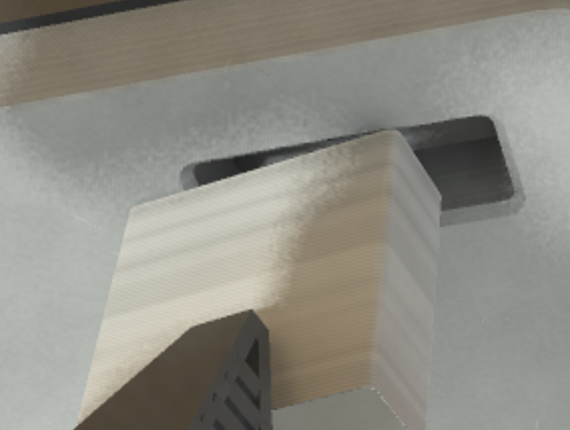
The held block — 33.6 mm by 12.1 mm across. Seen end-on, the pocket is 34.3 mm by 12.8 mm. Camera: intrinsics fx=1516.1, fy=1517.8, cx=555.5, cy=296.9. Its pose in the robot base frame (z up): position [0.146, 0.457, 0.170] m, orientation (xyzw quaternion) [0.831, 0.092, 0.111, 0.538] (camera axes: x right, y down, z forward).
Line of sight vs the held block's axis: 47°
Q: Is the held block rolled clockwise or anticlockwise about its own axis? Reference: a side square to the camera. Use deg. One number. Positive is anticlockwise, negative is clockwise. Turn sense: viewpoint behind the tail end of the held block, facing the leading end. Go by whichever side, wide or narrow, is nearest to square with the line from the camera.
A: +36
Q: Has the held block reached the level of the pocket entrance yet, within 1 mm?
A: Yes
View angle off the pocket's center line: 42°
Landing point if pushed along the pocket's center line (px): [285, 198]
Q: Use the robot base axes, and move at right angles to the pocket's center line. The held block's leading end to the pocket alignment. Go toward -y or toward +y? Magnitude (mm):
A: +y, 3.2 mm
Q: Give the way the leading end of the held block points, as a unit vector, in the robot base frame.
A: [0.16, -0.26, -0.95]
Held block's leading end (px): [285, 204]
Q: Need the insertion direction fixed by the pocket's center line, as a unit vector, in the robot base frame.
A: [0.16, -0.32, -0.93]
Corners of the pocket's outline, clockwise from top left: [186, 172], [490, 120], [517, 206], [228, 253]
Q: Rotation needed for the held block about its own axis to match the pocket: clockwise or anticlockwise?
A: Clockwise
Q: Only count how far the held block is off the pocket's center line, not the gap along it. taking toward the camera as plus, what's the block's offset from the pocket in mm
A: -2.9 mm
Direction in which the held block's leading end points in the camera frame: [0.00, -0.76, 0.65]
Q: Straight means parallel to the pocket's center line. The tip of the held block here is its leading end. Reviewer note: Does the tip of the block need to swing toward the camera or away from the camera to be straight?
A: The tip needs to swing 3° away from the camera.
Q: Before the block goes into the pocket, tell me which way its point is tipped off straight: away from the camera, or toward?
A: Toward
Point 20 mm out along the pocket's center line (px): [338, 321]
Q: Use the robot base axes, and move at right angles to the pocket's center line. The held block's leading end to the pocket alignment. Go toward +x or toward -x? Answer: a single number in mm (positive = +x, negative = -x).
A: +7.1
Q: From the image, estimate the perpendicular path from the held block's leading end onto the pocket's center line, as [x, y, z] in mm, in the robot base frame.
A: [7.1, 3.2, 0.1]
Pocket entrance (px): [354, 189]
